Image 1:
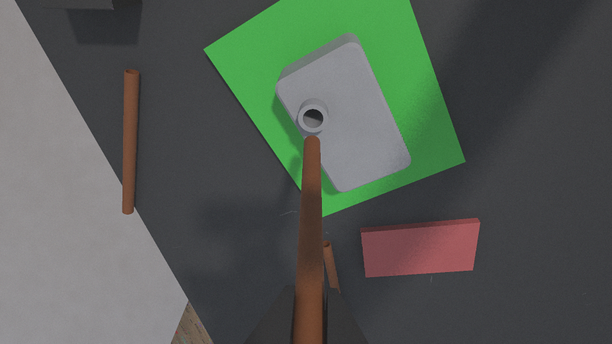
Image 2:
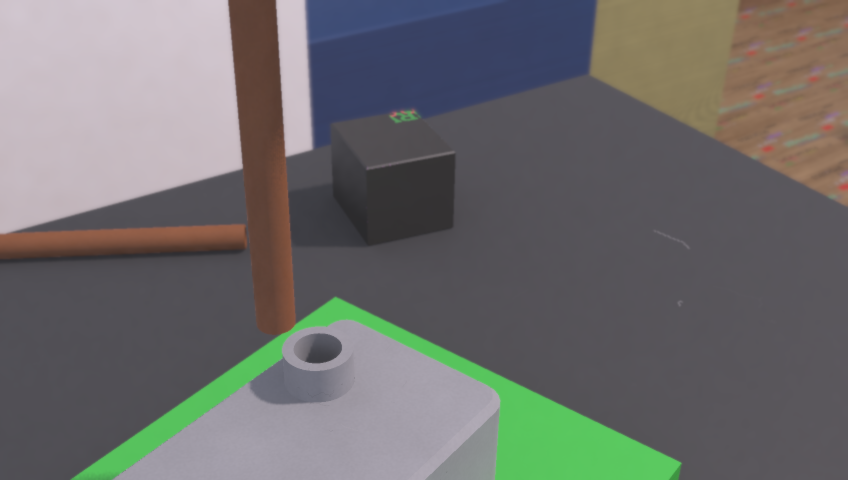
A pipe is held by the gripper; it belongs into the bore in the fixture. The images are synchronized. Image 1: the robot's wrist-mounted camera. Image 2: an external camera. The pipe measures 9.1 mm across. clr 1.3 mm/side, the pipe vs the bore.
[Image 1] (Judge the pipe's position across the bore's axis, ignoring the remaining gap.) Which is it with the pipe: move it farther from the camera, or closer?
Move it closer to the camera, 10 mm.

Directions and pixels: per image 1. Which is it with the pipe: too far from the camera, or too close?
Too far from the camera, 10 mm.

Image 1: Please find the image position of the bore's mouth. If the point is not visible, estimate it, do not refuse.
(313, 118)

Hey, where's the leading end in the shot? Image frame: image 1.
(312, 142)

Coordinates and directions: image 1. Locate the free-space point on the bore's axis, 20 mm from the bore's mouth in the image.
(311, 134)

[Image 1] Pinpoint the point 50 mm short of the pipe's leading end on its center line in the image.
(311, 197)

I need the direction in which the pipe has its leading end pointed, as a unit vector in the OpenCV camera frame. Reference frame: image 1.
[0.01, -0.55, 0.84]

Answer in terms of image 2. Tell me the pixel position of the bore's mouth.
(317, 348)

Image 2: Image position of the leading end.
(276, 322)

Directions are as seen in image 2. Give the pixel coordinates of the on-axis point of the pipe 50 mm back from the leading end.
(261, 131)

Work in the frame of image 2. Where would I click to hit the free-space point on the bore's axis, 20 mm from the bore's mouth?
(314, 279)

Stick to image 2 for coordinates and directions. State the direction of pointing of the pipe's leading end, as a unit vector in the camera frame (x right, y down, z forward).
[-0.02, 0.83, 0.56]

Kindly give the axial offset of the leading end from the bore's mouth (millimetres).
10 mm

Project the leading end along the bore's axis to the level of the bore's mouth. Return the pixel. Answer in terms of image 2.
(279, 357)

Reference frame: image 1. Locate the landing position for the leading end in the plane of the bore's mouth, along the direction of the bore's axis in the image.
(312, 134)

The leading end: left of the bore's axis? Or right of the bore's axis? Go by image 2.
Left

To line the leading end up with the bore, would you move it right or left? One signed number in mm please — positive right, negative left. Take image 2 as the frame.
9
